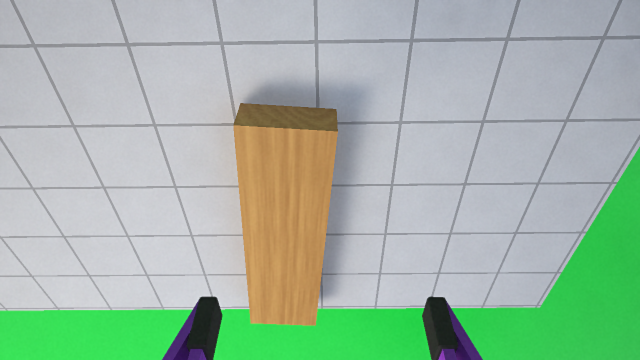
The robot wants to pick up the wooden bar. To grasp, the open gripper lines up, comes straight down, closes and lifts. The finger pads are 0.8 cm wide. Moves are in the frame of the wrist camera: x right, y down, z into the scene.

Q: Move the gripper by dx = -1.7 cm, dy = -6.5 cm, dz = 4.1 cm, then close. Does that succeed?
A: Yes

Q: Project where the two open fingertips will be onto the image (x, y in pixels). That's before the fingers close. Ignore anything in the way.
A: [205, 118] and [357, 117]

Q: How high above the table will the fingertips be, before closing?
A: 0.8 cm

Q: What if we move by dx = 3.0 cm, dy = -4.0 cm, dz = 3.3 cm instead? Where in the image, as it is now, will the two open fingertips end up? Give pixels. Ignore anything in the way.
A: [318, 178] and [478, 177]
